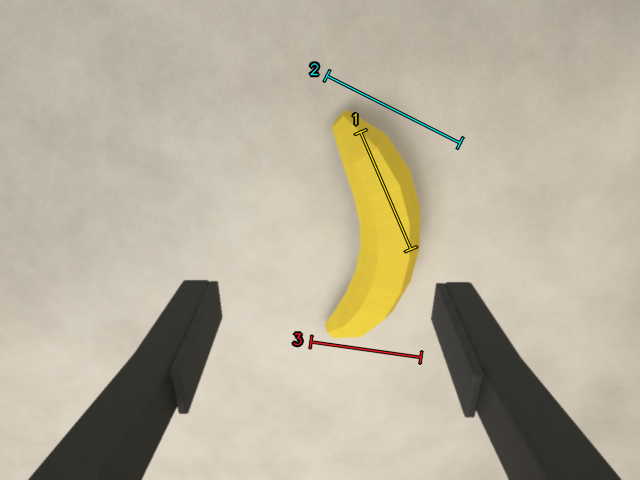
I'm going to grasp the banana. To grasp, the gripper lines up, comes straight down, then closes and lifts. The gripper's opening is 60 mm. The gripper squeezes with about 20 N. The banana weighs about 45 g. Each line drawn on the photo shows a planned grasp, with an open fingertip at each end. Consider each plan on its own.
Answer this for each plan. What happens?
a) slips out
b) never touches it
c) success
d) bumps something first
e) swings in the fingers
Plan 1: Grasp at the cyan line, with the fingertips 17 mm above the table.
b
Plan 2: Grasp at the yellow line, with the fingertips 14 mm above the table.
d
